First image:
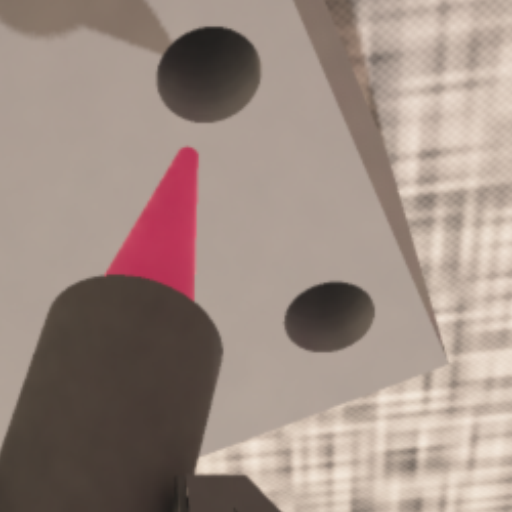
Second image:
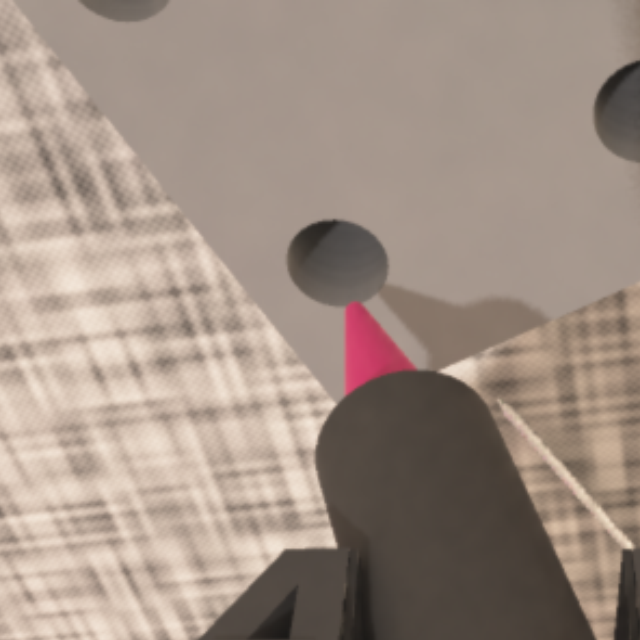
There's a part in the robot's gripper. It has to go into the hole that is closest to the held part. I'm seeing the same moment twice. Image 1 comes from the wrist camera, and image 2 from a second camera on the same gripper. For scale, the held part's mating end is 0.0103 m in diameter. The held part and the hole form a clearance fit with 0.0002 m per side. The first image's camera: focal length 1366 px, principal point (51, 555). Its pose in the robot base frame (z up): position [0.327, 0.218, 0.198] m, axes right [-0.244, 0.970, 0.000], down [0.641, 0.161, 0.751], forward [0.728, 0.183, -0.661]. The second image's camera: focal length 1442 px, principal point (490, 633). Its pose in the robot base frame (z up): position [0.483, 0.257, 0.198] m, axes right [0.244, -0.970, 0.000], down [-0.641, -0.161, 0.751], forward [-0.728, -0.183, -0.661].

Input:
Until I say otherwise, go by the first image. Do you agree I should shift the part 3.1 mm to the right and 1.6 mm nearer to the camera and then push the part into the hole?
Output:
Not yet. Swing the part's tail end 15° to the right and 5° nearer to the camera, pivoting on its leading end. Then make that move, and push it straight in.
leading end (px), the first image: (188, 155)
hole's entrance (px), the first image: (208, 76)
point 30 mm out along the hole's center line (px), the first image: (234, 253)
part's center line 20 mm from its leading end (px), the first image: (145, 299)
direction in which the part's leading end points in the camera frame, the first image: [0.24, -0.81, 0.54]
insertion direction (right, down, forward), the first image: [0.00, -0.75, 0.66]
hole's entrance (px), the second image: (337, 264)
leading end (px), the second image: (355, 311)
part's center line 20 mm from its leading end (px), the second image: (394, 418)
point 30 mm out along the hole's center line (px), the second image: (314, 456)
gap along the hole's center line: 11.1 mm
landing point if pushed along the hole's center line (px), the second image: (361, 246)
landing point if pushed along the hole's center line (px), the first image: (181, 95)
